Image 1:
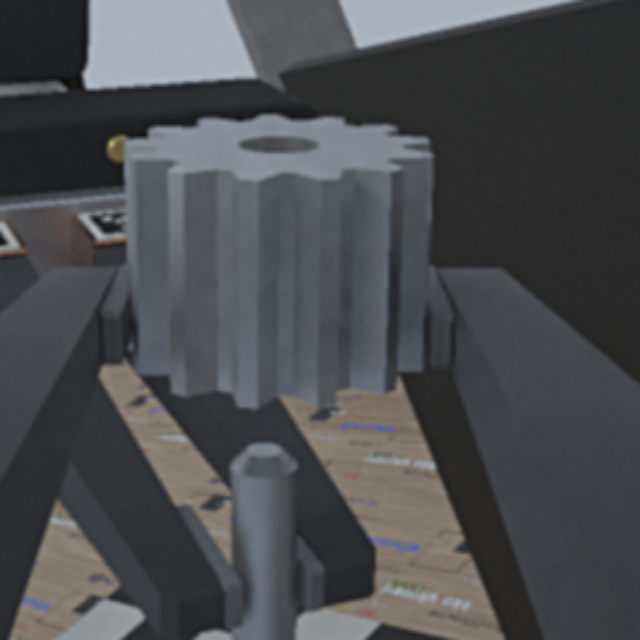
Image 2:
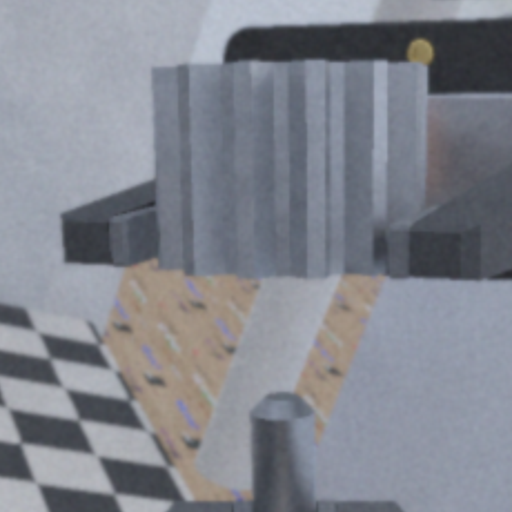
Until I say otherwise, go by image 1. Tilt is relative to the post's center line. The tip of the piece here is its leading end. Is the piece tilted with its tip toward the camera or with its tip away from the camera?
It's tilted 2.4° with its tip away from the camera.
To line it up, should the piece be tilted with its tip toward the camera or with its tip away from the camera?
Tilt it 2.4° with its tip toward the camera.
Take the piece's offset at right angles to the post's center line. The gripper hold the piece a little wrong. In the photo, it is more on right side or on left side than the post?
Right side
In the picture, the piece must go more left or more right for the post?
More left
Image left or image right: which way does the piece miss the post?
Image right
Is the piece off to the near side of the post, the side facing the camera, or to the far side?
near
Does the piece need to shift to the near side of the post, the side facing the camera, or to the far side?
far
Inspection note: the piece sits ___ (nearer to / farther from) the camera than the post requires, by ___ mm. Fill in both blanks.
Nearer to, 7.0 mm
